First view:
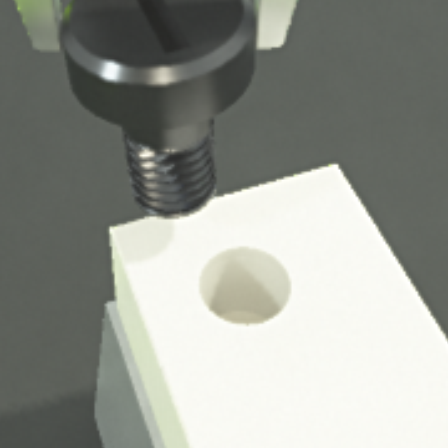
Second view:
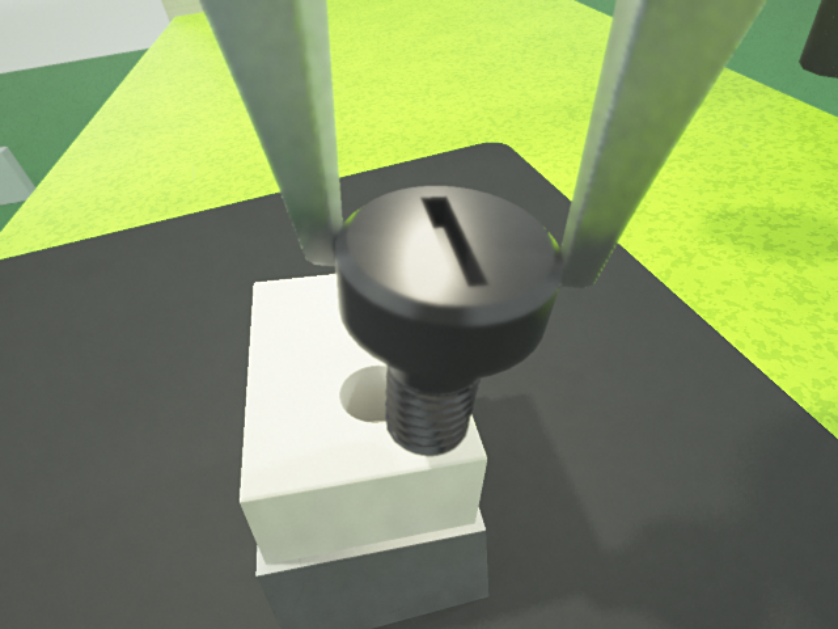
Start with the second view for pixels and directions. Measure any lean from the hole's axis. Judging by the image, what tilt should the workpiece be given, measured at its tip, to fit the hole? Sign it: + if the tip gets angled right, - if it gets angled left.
3°

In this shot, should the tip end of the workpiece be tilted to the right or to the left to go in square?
It should be tilted to the right.

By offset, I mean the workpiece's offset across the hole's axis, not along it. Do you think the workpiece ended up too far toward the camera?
Yes

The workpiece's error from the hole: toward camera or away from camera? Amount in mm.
Toward camera, 15.9 mm.

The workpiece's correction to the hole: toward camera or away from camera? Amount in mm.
Away from camera, 15.9 mm.

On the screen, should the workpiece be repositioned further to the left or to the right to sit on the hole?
It should be repositioned further to the left.

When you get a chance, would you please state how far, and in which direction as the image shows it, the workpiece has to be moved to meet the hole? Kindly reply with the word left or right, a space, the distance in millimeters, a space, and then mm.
left 10.1 mm

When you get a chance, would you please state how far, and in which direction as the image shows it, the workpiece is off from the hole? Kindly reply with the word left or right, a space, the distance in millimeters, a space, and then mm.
right 10.1 mm

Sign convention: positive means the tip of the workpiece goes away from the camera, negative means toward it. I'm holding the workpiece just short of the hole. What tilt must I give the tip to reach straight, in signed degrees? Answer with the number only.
-2

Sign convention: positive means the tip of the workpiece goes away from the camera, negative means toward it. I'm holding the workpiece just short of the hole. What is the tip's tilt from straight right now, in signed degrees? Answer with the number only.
2
